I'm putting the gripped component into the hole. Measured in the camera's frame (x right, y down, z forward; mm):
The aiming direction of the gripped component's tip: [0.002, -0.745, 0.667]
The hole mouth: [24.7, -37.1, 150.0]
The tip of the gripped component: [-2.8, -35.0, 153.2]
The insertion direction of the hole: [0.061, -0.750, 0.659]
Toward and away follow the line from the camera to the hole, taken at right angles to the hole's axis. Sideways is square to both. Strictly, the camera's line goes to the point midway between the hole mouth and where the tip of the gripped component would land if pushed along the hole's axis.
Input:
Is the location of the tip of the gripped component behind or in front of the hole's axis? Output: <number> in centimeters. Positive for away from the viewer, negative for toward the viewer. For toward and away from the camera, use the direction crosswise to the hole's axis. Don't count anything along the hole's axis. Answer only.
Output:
0.28

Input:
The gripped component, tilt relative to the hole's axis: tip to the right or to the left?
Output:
Left

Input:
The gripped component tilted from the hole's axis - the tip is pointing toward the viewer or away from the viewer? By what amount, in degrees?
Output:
0°

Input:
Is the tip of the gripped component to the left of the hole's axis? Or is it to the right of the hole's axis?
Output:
Left
